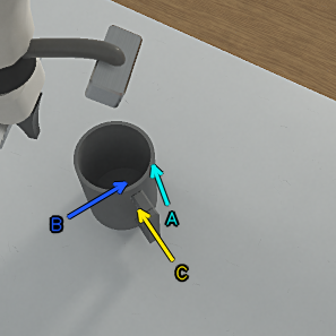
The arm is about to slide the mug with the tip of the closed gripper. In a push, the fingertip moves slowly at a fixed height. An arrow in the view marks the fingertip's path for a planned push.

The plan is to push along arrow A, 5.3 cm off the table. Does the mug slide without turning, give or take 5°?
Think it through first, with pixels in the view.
The push goes from (167, 203) to (153, 166).
In the view, it goes mostly up.
The center of mass is at (123, 186). Projected to the push's height, it's at (122, 181).
The push's line passes right of the center of mass.
Pushing up, right of the center of mass, turns it counterclockwise.
Answer: No
